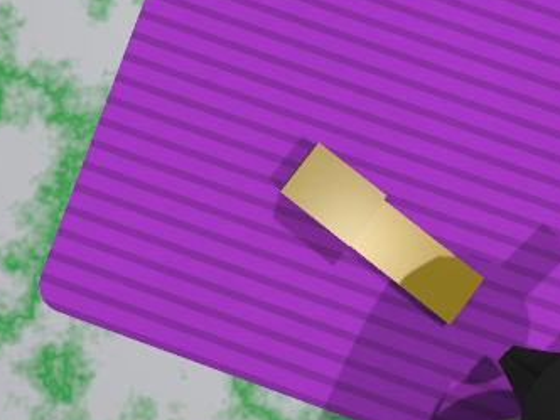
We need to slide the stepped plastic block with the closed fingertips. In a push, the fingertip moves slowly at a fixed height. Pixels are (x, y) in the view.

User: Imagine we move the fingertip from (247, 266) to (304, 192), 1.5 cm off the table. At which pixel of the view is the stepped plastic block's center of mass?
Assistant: (355, 213)

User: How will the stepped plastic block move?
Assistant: It slides, and turns clockwise by about 15° (seen from above).
